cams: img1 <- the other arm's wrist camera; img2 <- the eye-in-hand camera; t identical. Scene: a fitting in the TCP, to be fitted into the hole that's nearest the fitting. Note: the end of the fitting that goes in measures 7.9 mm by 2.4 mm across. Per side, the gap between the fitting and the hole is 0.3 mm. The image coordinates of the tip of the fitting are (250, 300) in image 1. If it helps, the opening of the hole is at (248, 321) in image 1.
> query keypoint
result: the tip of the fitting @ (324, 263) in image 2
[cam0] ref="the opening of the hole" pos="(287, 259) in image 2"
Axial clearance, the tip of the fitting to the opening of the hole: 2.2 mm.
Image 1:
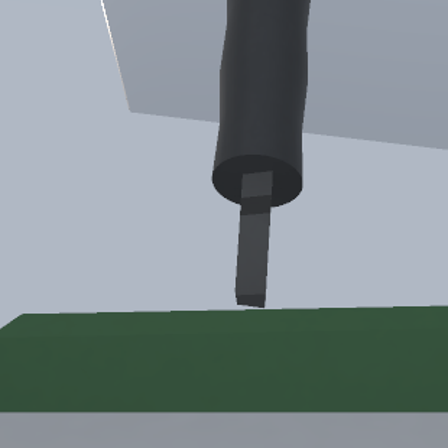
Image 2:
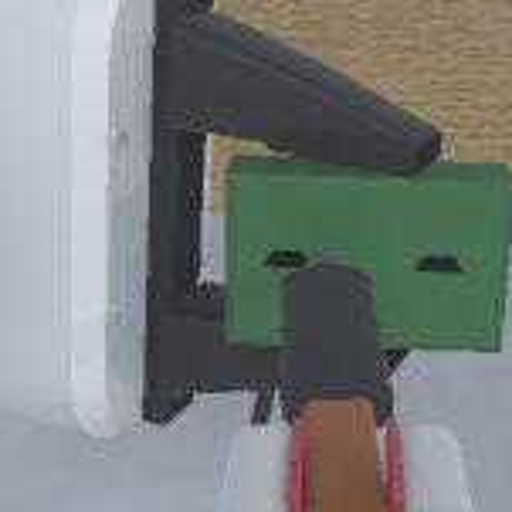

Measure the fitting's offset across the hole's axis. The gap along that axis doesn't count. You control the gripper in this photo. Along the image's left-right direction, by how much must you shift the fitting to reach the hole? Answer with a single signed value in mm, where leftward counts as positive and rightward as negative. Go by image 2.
+6.5 mm
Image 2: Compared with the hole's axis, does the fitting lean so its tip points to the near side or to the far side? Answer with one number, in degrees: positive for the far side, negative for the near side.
-3
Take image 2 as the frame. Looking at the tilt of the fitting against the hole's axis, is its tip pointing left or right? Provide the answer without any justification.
left
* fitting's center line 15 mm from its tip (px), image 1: (261, 127)
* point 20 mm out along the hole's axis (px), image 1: (247, 63)
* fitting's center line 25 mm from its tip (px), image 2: (329, 324)
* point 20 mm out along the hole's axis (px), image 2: (280, 298)
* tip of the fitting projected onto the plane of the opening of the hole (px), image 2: (324, 259)
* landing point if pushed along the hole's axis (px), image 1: (250, 327)
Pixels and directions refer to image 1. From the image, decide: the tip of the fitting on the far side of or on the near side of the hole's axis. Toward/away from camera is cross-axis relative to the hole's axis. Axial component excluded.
far side
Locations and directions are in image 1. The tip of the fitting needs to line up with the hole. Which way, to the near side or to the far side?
near side
